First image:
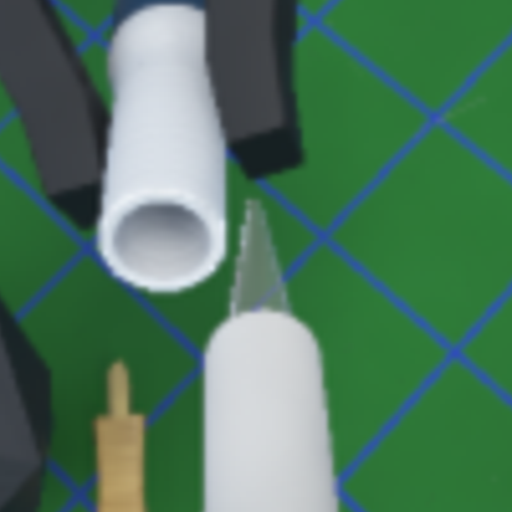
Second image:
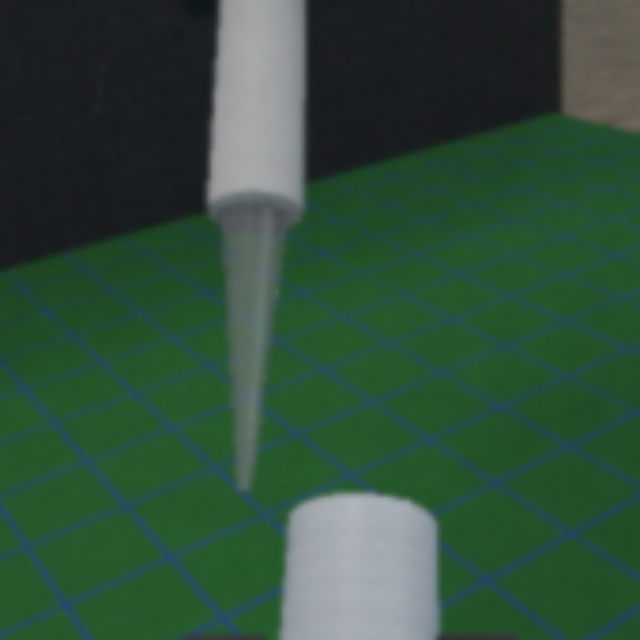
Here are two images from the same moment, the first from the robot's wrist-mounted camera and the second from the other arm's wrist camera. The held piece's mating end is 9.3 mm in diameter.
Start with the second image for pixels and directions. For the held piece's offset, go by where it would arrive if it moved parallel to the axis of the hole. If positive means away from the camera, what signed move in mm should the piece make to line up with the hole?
+3.3 mm

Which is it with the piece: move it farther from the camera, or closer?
Move it farther from the camera, 3.3 mm.

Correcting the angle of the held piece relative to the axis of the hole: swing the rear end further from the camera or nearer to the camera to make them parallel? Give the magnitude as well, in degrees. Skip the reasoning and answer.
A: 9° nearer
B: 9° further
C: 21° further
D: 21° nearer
B

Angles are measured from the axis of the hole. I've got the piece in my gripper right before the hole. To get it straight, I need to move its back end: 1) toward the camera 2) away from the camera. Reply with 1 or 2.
2

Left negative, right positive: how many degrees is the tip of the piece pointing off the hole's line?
3°
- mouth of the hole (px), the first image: (162, 241)
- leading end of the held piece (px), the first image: (254, 204)
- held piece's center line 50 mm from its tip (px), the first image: (265, 418)
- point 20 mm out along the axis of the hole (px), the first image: (157, 336)
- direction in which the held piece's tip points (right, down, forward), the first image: [0.01, -0.33, 0.94]
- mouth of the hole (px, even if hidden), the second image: (362, 521)
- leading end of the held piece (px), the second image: (244, 490)
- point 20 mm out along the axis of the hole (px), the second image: (367, 378)
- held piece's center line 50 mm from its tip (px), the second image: (257, 145)
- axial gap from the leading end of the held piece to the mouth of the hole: 1.7 mm
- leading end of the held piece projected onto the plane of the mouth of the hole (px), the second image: (243, 503)
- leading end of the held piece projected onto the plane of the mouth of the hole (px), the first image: (254, 197)
